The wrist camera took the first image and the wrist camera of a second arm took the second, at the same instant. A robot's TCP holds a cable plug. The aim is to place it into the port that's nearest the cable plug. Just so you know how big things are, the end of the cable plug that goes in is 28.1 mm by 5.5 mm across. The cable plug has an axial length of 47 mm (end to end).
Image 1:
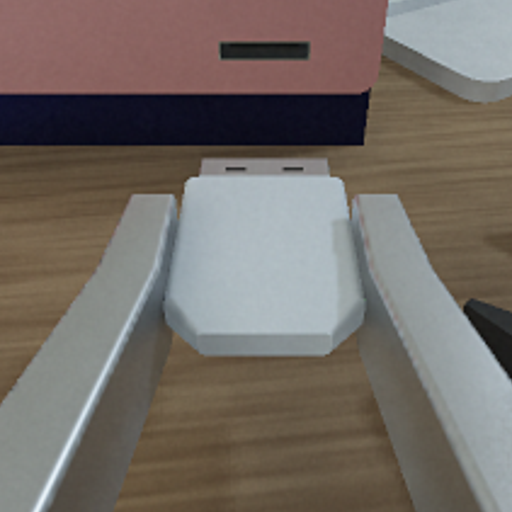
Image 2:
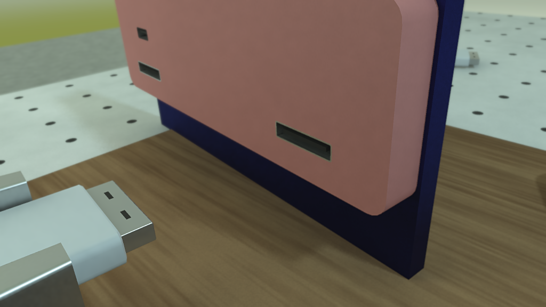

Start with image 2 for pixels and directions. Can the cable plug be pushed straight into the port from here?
Yes. It's lined up and straight, so push it straight in.
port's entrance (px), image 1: (264, 51)
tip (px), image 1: (264, 168)
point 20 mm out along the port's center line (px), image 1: (264, 80)
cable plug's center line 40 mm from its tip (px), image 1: (264, 310)
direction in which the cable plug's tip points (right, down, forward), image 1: [0.00, -0.59, 0.81]
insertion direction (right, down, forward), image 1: [0.00, -0.59, 0.81]
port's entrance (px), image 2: (301, 140)
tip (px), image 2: (133, 207)
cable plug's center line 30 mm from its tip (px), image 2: (11, 256)
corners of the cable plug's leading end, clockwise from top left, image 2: (112, 179), (153, 222), (156, 239), (116, 195)
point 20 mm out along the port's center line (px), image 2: (256, 158)
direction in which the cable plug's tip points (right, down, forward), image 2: [0.78, -0.31, 0.54]
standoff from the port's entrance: 62.2 mm
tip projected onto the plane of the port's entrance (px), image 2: (301, 140)
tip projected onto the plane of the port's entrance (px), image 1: (264, 50)
